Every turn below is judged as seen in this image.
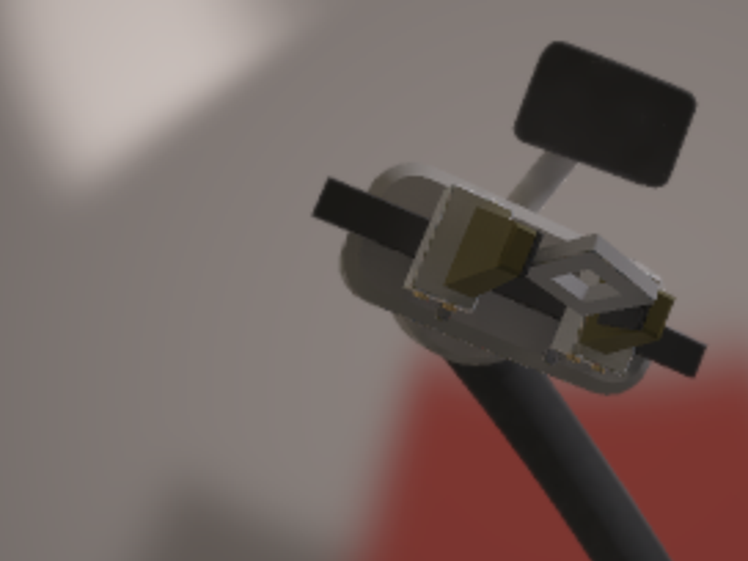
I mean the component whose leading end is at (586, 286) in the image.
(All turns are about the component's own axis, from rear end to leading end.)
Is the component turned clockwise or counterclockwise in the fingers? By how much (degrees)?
Clockwise, 21.1°
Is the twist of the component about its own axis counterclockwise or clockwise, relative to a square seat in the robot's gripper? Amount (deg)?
Clockwise, 21.1°
